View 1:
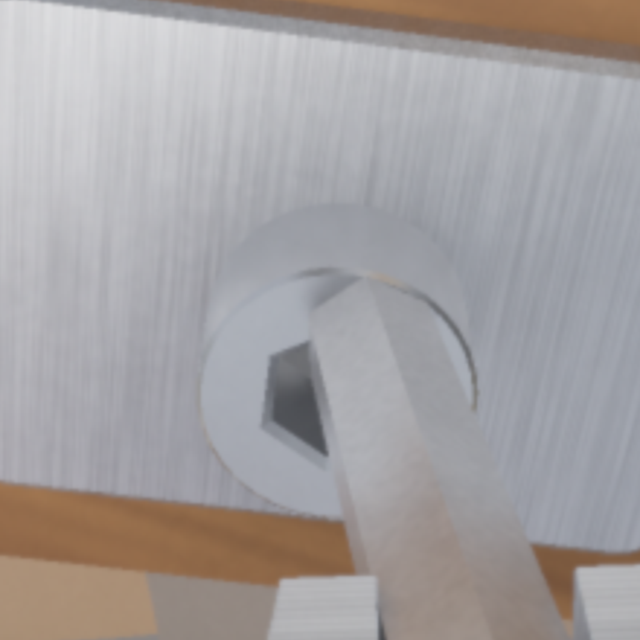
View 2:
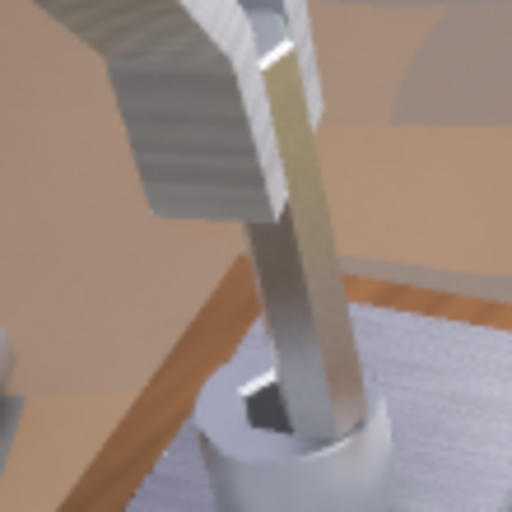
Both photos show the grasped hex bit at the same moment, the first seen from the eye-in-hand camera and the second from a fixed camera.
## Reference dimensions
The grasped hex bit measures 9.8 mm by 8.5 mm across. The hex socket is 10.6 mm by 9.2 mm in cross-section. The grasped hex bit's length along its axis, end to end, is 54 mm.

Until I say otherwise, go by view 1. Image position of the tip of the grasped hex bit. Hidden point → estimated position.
[367, 337]
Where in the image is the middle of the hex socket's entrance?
[336, 401]
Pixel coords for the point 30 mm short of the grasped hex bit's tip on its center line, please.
[434, 546]
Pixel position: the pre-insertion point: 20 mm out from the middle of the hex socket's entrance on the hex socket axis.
[336, 549]
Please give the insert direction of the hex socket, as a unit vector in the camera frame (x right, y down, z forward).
[0.02, -0.55, 0.84]
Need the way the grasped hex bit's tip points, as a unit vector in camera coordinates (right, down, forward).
[-0.08, -0.50, 0.86]
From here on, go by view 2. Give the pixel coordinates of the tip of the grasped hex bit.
[326, 412]
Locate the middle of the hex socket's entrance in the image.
[286, 399]
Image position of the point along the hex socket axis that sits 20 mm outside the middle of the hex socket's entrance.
[253, 256]
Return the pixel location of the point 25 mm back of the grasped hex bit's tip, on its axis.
[291, 249]
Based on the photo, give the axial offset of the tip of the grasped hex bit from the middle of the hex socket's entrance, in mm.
1 mm
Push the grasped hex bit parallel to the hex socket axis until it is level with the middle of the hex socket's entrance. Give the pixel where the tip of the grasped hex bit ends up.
[327, 417]
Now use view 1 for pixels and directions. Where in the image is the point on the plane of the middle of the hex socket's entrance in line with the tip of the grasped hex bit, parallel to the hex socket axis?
[367, 333]
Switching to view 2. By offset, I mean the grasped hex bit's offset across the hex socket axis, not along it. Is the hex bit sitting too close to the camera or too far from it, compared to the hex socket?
Too close
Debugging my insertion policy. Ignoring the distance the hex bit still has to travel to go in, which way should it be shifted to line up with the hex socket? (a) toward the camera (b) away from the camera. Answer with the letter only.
b
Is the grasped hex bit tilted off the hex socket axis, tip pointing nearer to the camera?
no
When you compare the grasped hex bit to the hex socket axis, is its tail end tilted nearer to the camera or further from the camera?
nearer
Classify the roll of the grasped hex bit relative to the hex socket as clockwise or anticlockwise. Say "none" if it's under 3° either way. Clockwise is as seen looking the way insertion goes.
anticlockwise
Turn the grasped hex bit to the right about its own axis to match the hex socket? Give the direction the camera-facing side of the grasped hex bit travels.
no
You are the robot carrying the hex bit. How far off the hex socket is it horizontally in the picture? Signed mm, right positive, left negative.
+4 mm
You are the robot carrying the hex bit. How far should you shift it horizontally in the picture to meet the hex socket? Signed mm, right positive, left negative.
-4 mm
